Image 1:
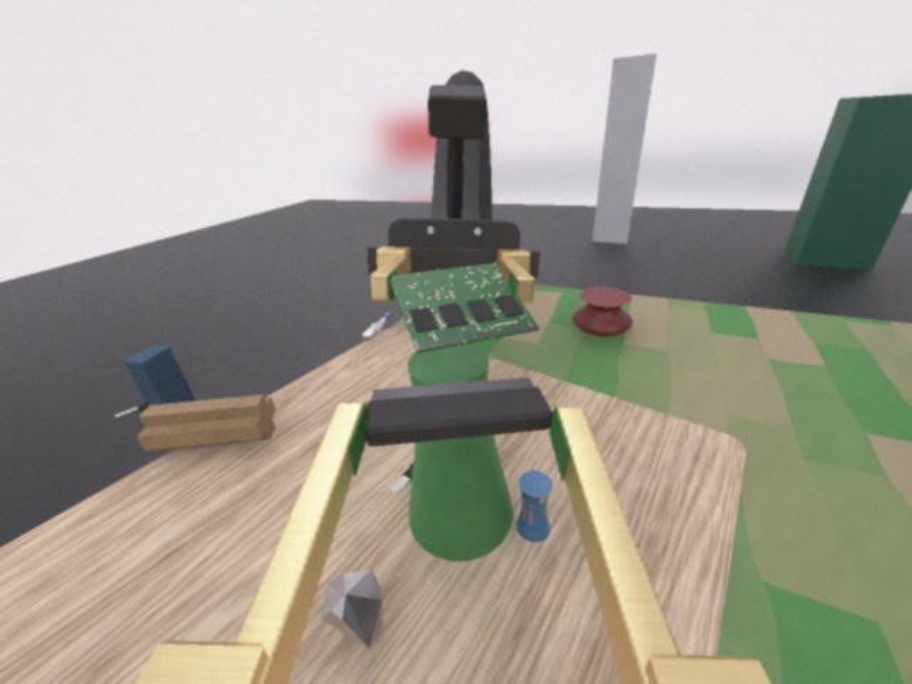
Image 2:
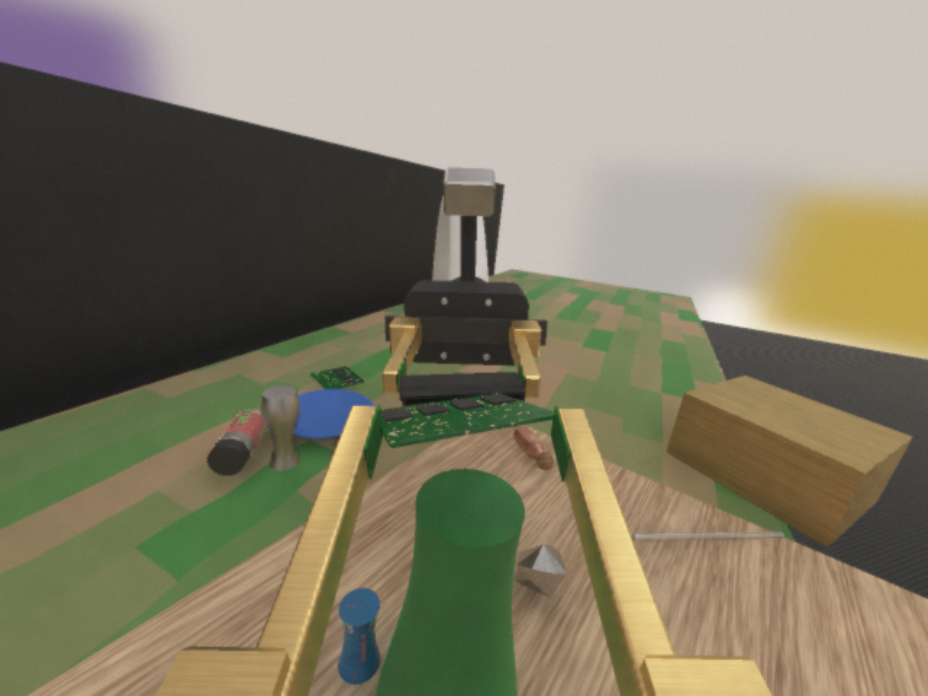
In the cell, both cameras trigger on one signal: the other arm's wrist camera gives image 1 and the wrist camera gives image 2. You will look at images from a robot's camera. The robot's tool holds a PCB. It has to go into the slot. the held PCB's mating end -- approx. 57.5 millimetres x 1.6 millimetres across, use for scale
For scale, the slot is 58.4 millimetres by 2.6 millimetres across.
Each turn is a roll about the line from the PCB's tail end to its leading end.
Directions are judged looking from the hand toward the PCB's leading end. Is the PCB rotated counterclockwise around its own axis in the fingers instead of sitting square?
yes

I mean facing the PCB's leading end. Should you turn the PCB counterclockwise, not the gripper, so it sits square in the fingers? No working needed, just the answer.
yes

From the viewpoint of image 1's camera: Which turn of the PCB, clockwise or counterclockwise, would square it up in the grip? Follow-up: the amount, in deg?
counterclockwise, 5°
